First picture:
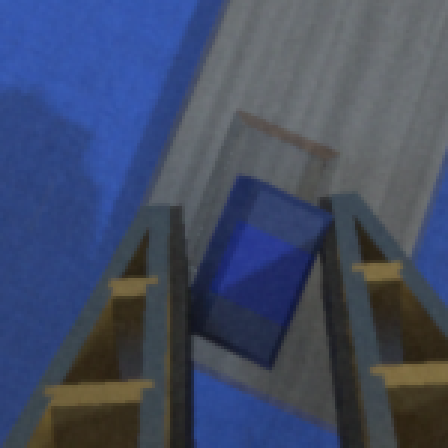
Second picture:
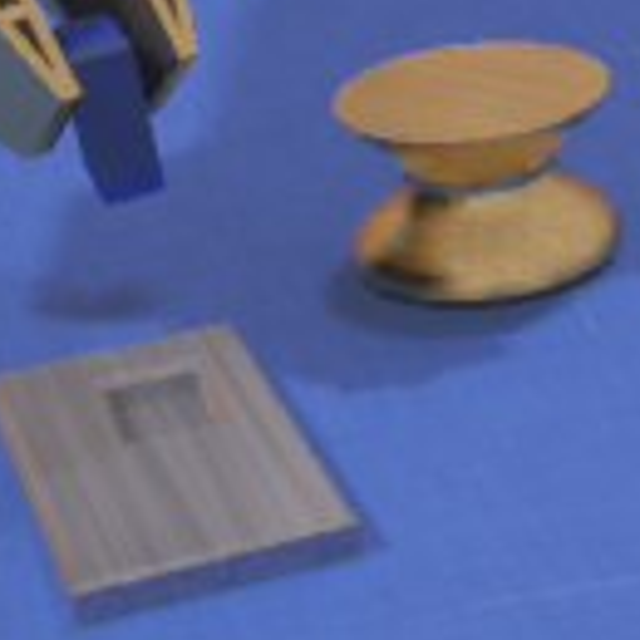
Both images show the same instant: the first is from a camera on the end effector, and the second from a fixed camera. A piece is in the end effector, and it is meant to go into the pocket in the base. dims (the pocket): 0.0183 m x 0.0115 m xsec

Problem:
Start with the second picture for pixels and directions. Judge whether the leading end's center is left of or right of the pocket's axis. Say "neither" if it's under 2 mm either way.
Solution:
neither
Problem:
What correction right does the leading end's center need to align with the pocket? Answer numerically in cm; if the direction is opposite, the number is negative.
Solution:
0.1
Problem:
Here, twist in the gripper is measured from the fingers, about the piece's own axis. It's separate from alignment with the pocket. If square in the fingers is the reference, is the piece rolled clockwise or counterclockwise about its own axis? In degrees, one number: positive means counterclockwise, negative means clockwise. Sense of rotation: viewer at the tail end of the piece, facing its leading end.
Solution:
-28
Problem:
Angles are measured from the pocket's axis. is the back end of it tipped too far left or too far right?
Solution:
left
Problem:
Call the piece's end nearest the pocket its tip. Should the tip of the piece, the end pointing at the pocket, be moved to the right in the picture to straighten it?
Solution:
No
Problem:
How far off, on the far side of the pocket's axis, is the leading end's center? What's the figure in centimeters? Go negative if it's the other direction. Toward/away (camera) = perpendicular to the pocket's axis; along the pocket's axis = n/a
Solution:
0.6
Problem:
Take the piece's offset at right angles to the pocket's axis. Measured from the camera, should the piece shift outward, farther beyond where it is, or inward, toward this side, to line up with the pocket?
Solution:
Inward
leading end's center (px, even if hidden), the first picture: [243, 258]
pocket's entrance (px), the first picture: [258, 212]
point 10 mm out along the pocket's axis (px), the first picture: [260, 210]
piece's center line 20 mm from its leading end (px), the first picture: [263, 273]
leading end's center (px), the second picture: [125, 181]
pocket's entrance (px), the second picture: [162, 398]
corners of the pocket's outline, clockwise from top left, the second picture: [103, 381], [190, 361], [223, 416], [132, 438]
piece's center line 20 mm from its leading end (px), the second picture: [89, 35]
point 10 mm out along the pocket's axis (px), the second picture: [151, 327]
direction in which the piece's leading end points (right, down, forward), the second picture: [0.17, 0.93, 0.32]
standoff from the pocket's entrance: 2.8 cm
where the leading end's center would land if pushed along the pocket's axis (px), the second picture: [154, 381]
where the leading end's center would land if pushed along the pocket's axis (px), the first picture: [238, 256]
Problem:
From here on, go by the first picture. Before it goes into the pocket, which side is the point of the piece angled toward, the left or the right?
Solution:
It's angled toward the left.
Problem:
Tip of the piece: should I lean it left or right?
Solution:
Right.
